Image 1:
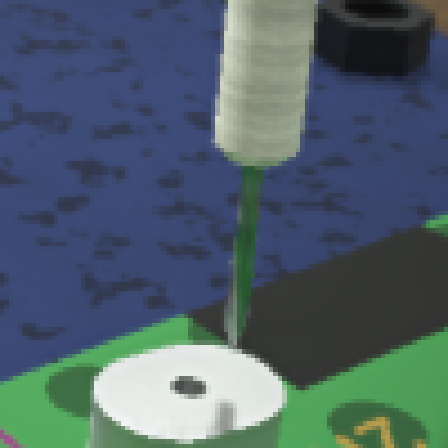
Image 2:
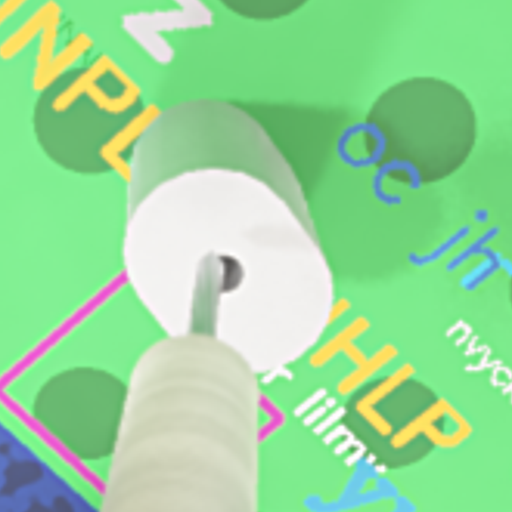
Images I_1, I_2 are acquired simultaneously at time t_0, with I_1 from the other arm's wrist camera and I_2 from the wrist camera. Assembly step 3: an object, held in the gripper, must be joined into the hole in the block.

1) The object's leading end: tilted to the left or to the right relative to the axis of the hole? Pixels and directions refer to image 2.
right
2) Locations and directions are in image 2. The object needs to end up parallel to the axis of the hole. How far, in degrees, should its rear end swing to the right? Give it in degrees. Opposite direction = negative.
5.2
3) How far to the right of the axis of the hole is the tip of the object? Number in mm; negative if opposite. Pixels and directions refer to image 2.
-1.0
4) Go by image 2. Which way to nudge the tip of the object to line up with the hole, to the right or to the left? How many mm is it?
1.0 mm right
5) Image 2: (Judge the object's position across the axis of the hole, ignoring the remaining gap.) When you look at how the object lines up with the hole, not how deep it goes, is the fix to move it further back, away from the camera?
Yes
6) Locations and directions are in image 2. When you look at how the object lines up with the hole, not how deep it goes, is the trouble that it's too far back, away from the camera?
No
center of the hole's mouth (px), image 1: x=189, y=387
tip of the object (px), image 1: x=232, y=350
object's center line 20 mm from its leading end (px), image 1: x=247, y=221
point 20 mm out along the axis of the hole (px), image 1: x=203, y=265
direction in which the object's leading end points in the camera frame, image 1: [-0.02, 0.95, 0.32]
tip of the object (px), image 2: x=211, y=251
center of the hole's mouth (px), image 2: x=223, y=274
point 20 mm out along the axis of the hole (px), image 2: x=233, y=353
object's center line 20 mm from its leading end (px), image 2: x=201, y=331
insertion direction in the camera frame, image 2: [0.00, -0.26, 0.97]
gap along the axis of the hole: 5.9 mm
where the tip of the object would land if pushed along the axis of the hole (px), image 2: x=209, y=231
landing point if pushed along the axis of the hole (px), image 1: x=228, y=384
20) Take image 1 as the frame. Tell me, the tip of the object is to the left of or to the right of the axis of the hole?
right
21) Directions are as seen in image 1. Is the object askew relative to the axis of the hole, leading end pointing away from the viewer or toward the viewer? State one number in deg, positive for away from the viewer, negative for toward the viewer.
-5.3
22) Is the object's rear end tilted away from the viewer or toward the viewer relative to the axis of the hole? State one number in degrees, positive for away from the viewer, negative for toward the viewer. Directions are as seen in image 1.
5.3
